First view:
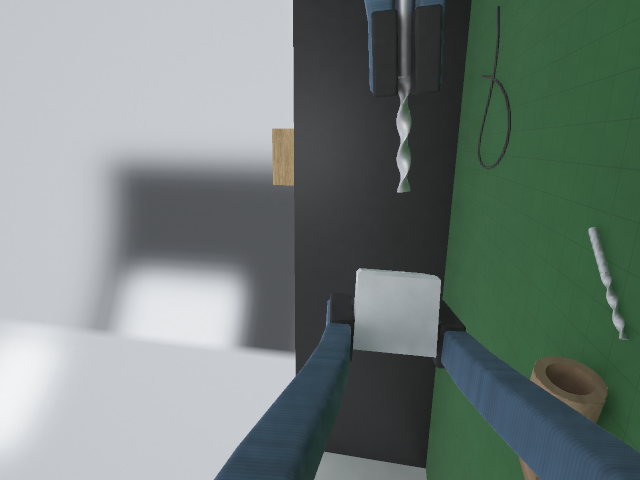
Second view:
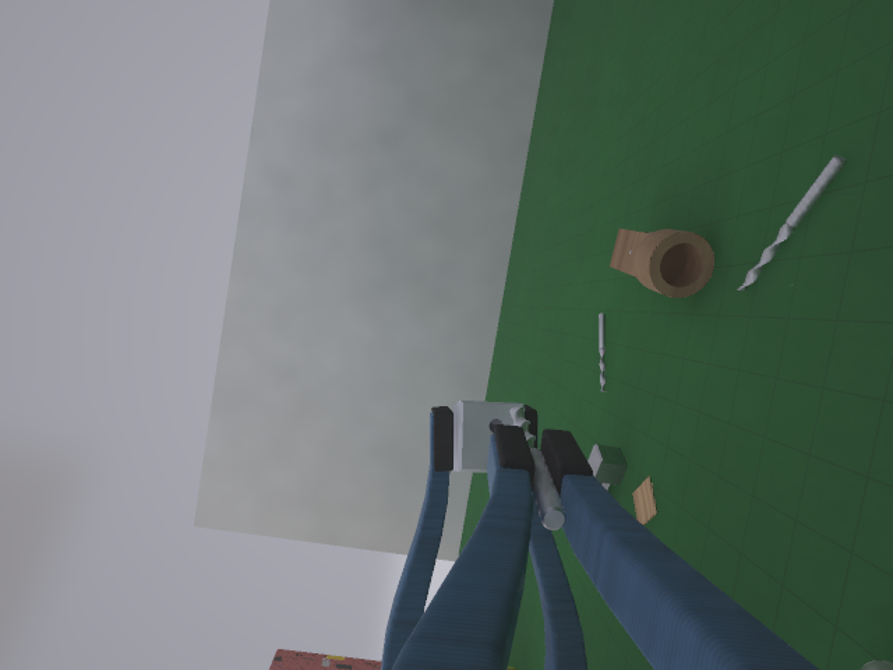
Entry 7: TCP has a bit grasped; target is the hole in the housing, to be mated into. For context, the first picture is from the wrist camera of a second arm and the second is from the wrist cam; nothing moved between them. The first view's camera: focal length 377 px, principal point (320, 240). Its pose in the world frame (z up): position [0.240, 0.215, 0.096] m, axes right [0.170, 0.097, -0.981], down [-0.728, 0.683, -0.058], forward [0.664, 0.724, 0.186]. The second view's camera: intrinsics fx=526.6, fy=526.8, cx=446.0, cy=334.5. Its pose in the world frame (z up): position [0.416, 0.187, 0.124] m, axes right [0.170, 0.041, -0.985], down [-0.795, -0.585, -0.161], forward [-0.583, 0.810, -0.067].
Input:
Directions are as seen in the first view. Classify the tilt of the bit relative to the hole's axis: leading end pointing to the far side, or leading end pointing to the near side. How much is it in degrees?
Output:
Far side, 24.5°
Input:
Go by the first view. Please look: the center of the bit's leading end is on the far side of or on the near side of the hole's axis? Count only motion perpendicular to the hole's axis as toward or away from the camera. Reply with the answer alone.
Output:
Far side
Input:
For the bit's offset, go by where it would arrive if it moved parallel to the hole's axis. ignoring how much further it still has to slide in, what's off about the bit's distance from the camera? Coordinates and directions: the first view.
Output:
it's too far
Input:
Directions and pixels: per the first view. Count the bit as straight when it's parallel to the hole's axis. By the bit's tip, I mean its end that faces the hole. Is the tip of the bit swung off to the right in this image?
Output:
Yes.
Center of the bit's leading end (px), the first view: (403, 191)
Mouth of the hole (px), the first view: (397, 271)
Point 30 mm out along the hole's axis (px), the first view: (404, 164)
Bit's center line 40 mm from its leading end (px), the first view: (403, 33)
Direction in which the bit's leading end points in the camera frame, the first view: [0.08, 0.93, 0.35]
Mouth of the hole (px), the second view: (496, 426)
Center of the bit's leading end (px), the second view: (517, 410)
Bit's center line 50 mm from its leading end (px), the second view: (549, 506)
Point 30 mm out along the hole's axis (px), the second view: (521, 418)
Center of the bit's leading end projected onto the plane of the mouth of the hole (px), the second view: (498, 417)
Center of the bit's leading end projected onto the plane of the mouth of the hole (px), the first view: (398, 271)
